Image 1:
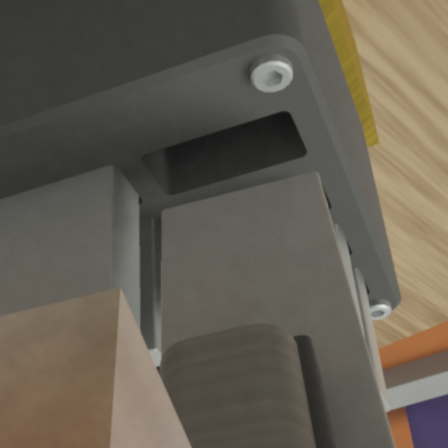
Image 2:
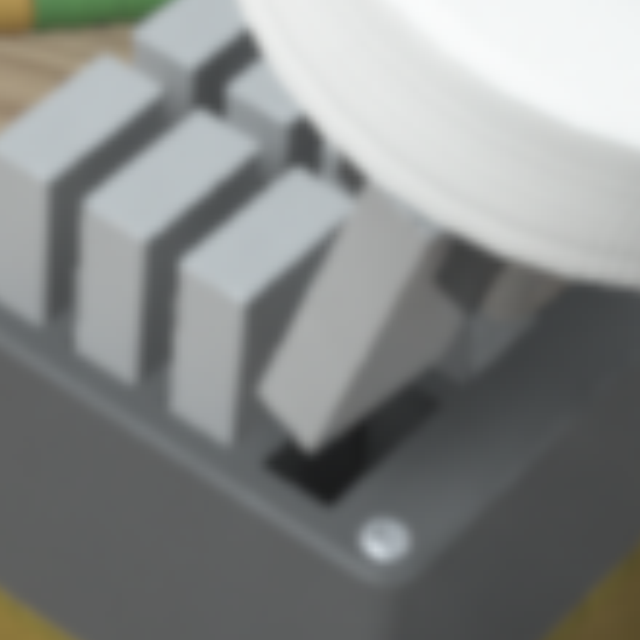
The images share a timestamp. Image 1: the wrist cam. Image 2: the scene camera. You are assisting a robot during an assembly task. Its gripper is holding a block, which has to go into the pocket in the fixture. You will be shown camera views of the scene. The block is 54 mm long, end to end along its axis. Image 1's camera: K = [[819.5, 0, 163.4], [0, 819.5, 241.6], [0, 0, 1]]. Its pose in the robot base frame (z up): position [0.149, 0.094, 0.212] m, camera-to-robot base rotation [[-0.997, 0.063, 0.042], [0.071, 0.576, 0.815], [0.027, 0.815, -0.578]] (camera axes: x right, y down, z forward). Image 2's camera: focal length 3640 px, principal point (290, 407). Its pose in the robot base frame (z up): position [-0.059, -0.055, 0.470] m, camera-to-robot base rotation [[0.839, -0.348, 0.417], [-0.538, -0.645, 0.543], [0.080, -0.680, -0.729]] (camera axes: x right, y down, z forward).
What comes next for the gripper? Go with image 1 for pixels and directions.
Swing the block's rear end 18° away from the camera, pivoting on its leading end. Turn it 7° counterclockwise, as seen from its rear end. Move the block 2.4 mm left and 0.7 mm away from the camera. Then push it straight in.

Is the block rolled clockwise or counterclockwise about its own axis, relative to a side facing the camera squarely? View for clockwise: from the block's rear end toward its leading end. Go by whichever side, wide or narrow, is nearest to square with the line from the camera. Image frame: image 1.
counterclockwise

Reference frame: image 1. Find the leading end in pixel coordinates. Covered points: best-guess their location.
(246, 217)

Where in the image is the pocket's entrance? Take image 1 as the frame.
(224, 155)

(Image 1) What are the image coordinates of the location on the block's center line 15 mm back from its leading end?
(254, 280)

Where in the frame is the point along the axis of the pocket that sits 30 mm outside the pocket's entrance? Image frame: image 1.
(238, 315)

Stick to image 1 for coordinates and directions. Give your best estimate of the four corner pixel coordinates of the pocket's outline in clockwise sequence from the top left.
(138, 156), (288, 109), (309, 155), (167, 196)

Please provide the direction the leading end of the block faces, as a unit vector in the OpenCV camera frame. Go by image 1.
[0.00, -0.60, 0.80]

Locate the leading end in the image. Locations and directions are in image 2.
(350, 373)

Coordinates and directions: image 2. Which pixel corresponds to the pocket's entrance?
(352, 433)

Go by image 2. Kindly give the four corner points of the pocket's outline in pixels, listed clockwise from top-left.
(257, 465), (374, 359), (445, 403), (329, 510)

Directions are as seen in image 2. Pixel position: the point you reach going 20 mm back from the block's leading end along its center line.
(392, 298)

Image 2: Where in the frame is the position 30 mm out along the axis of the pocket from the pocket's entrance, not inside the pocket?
(375, 270)

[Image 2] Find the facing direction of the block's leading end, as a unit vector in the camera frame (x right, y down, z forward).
[-0.24, 0.45, 0.86]

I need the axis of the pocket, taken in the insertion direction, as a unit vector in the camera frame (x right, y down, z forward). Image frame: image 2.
[-0.08, 0.68, 0.73]

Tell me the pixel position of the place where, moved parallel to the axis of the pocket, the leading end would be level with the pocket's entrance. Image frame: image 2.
(340, 444)

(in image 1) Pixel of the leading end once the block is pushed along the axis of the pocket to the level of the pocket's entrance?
(238, 151)
